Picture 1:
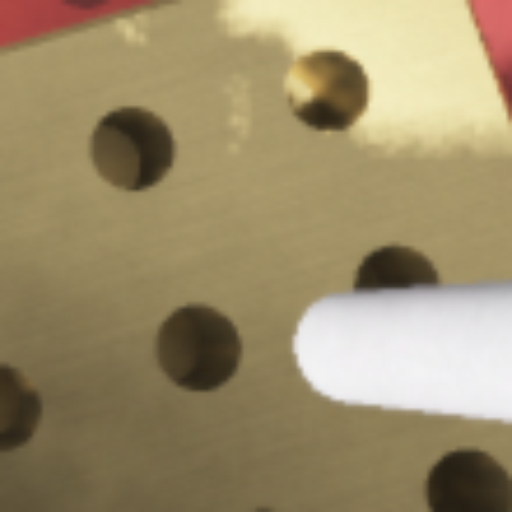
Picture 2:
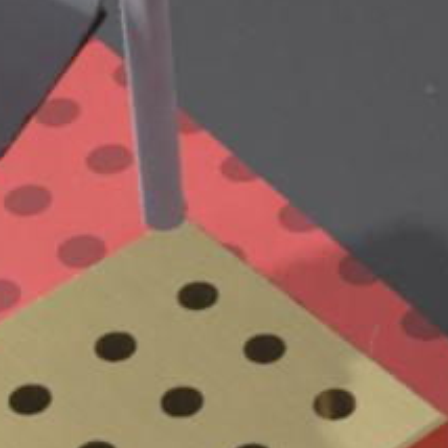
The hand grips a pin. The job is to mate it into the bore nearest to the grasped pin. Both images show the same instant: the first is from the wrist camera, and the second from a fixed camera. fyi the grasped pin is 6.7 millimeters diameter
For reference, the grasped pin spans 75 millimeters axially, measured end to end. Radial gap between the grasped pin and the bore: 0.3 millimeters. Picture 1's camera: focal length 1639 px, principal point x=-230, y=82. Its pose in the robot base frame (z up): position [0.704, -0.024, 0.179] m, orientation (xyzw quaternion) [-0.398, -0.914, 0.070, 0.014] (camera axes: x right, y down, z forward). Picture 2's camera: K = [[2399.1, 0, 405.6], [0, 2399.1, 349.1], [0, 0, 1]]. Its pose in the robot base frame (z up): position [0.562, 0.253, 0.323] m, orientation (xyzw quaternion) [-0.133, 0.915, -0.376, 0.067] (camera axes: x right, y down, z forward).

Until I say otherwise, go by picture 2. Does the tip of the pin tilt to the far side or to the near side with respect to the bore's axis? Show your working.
Tip at x=164, y=216
30 mm back along its center line: x=150, y=66
If it were straight, that would be at x=144, y=62
The difference has a component of 3.9 px to the near side
At about 4.25 px/mm, that's 3.9 / 4.25 = 0.9 mm
Its back end leans asin(0.9 / 30) = 2° that way, so its tip points to the far side
So: far side

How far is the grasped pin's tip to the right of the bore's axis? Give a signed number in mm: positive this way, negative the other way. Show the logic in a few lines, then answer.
Tip at x=164, y=216, bore at x=182, y=401
Gap along the axis ≈ 41.1 mm
Pushed straight in, it lands at x=187, y=399
Its miss has a component of 5.3 px right
Scale that way ≈ 6.03 px/mm
Offset = 5.3 / 6.03 = 0.9 mm
So: 0.9

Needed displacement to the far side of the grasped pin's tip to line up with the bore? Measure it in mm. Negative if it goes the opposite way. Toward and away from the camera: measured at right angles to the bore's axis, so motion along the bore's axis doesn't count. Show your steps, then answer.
Picture 2: tip at x=164, y=216, bore at x=182, y=401
Picture 1: tip at x=350, y=346, bore at x=198, y=347
Let g be the gap along the axis, d the offset away from picture 2's camera, and s the offset to the right in picture 2
s ≈ 0.9 mm
In picture 2 it looks 28.8 mm out along the axis: 0.7 g + 0.72 d = 28.8
In picture 1 it looks 9.0 mm out along the axis: 0.22 g - 0.95 d + 0.2 s = 9.0
Solving: g = 40.9 mm, d = 0.2 mm
So: -0.2
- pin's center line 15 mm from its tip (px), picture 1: x=452, y=349
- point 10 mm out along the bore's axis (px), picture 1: x=226, y=350
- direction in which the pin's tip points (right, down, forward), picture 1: [-0.01, 0.15, 0.99]
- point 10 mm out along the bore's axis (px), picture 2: x=176, y=359
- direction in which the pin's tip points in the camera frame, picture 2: [-0.01, 0.69, 0.73]
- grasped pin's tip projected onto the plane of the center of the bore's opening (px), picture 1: x=197, y=337
